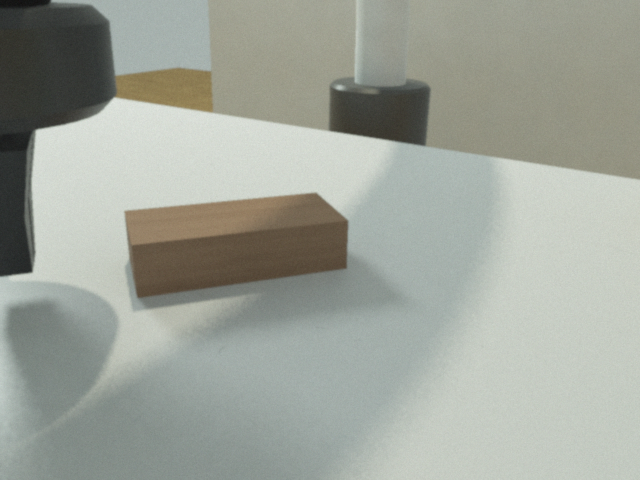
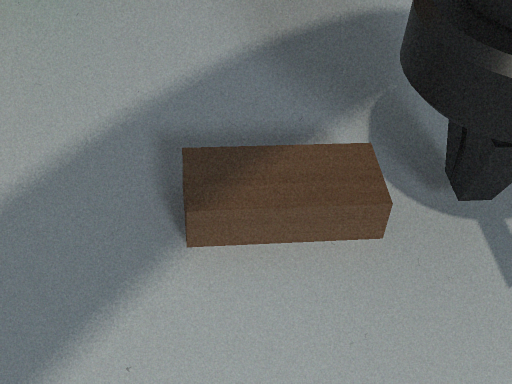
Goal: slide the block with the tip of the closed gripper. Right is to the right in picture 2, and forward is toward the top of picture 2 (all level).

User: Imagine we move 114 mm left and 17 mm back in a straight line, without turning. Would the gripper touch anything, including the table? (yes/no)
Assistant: yes
